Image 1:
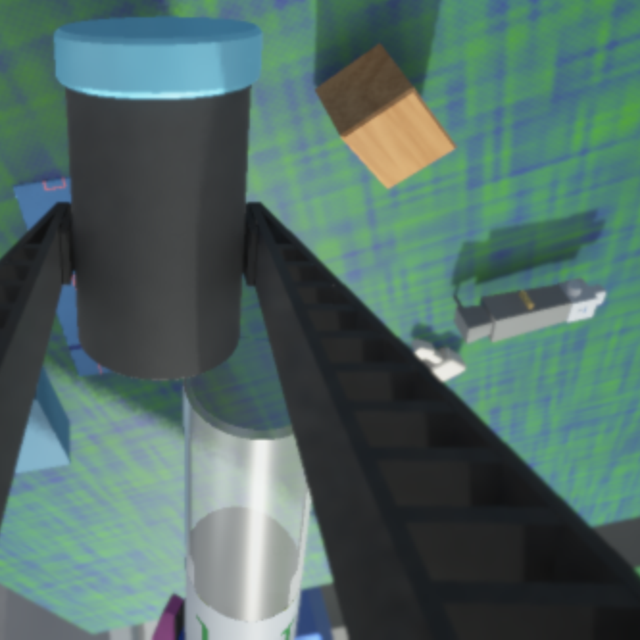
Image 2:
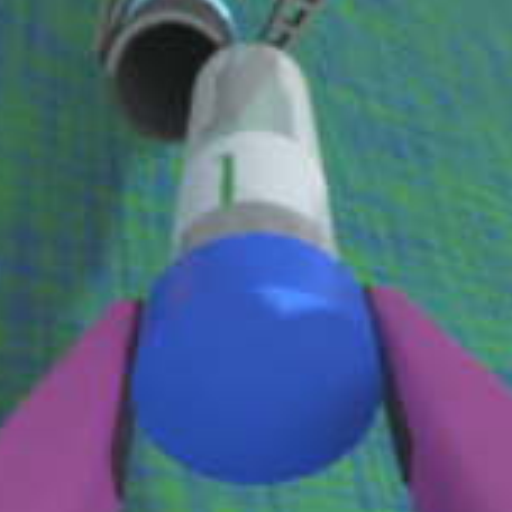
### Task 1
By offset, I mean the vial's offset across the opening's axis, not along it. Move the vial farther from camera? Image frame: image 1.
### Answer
Yes
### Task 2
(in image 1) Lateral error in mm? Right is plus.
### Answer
19.6 mm
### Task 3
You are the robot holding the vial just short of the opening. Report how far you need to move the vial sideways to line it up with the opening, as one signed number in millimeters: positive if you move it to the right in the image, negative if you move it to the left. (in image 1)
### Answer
-19.6 mm
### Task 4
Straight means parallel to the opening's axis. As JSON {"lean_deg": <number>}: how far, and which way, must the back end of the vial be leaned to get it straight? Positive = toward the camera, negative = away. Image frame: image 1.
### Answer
{"lean_deg": 7}
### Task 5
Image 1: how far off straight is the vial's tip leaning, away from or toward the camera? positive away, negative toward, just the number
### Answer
-7°
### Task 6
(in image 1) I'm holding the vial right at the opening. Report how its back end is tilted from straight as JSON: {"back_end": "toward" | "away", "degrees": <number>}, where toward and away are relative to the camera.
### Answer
{"back_end": "away", "degrees": 7}
